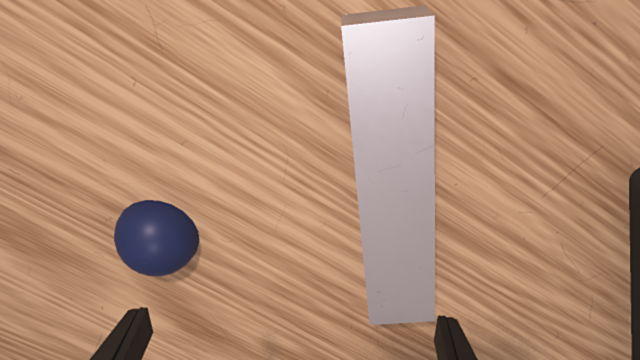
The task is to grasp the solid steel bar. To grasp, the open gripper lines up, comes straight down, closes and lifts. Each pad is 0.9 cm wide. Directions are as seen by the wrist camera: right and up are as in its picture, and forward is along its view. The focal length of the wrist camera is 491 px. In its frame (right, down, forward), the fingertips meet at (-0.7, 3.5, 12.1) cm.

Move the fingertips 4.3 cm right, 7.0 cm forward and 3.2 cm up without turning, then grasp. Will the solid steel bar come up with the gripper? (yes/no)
yes
